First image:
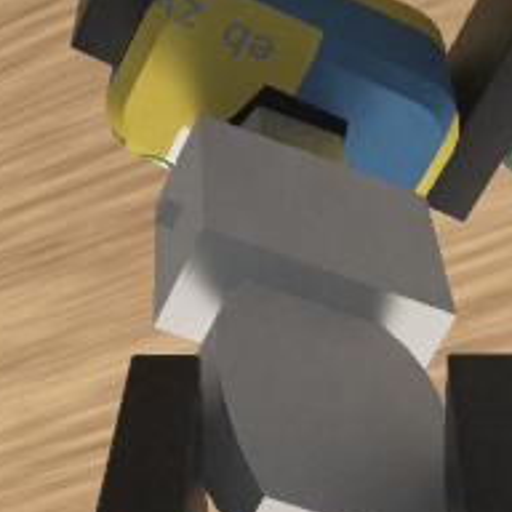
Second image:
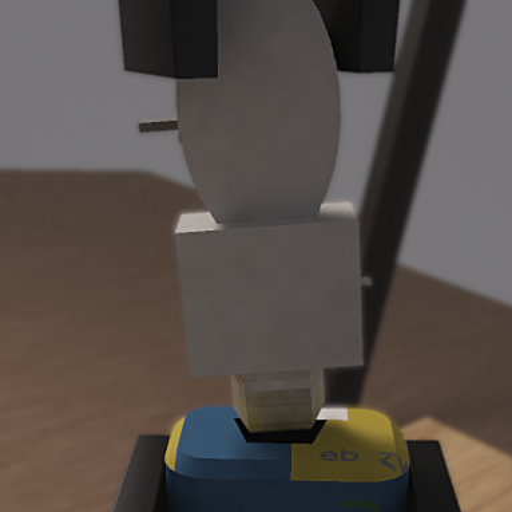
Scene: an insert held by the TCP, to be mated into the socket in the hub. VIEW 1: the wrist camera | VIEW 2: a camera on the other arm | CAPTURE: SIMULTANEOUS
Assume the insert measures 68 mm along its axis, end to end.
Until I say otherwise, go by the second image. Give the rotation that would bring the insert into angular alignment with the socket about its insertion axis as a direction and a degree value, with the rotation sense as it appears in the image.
clockwise 2 deg
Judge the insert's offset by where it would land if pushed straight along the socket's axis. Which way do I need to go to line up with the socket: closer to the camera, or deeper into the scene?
Closer to the camera.
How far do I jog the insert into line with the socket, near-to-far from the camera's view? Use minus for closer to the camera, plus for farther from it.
-1.6 mm
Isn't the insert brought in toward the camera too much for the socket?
No
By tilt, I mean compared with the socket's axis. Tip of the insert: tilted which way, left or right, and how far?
4° to the right
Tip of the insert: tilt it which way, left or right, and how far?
4° to the left
